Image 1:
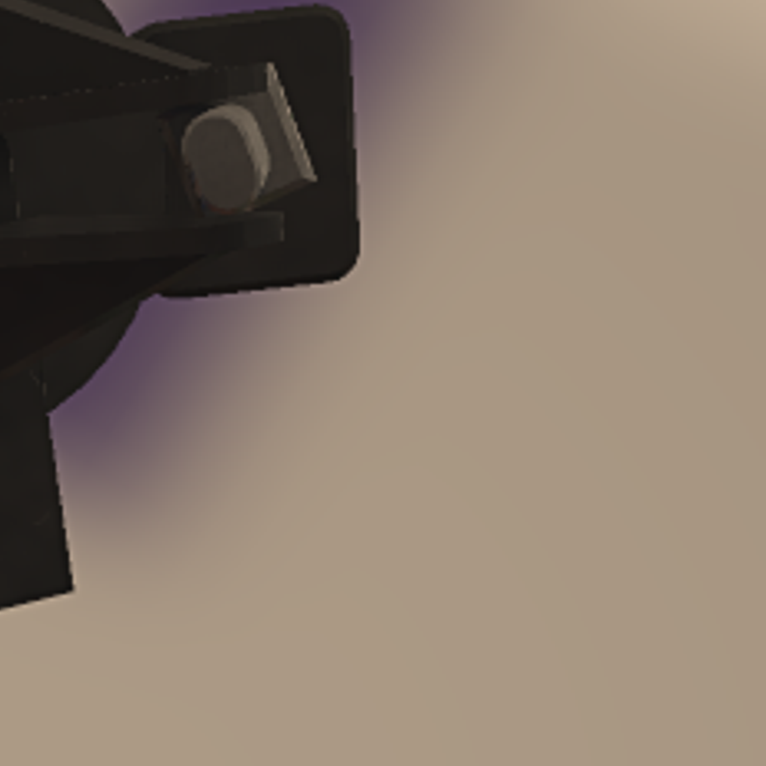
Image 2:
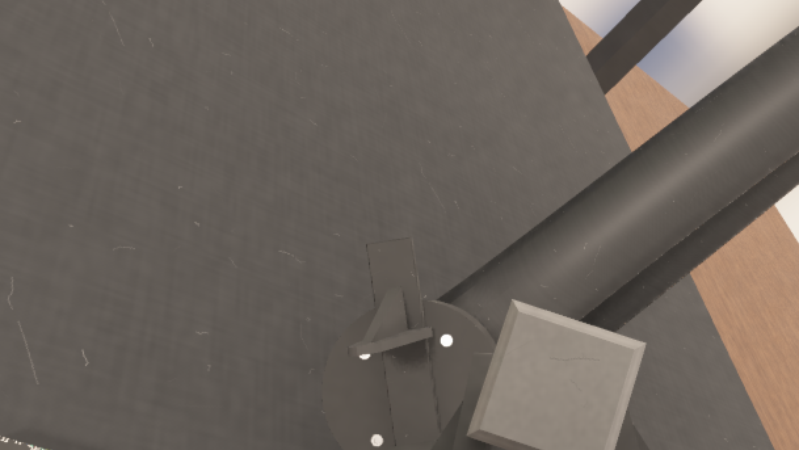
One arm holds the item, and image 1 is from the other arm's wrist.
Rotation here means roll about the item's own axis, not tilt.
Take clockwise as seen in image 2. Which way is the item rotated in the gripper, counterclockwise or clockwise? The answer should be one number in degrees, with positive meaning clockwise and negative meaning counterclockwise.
16

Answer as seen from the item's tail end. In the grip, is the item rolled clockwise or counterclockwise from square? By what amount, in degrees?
Clockwise, 16°

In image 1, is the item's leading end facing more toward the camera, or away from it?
Toward
